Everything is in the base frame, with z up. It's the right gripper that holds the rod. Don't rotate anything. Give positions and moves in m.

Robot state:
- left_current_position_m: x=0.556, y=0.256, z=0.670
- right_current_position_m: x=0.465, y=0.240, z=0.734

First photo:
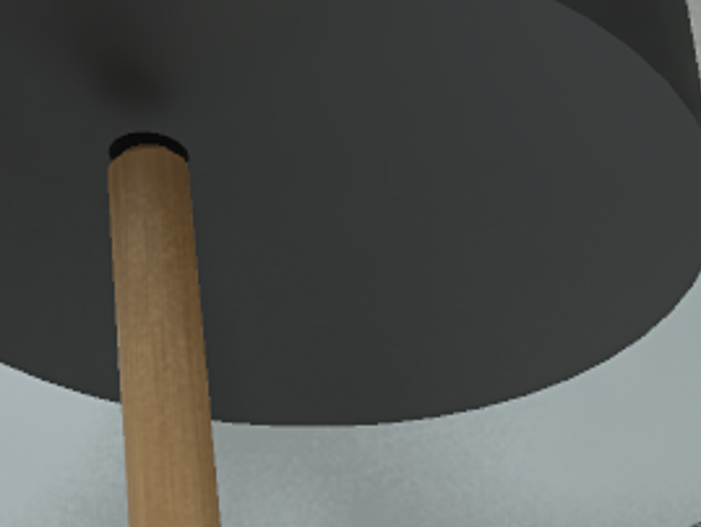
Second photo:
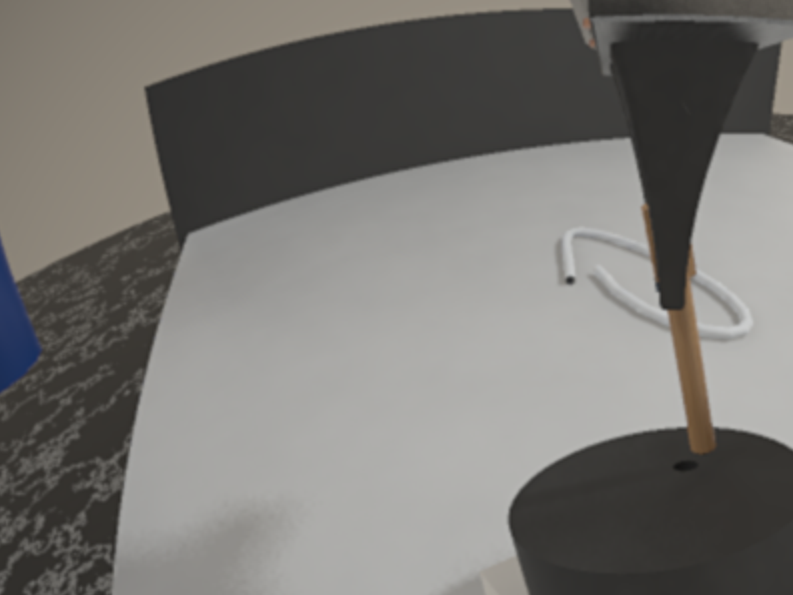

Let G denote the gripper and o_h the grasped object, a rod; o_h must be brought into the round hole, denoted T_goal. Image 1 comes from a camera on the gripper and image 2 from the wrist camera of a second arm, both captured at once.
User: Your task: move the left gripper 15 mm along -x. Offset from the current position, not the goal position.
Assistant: x=-0.015, y=0.000, z=0.000
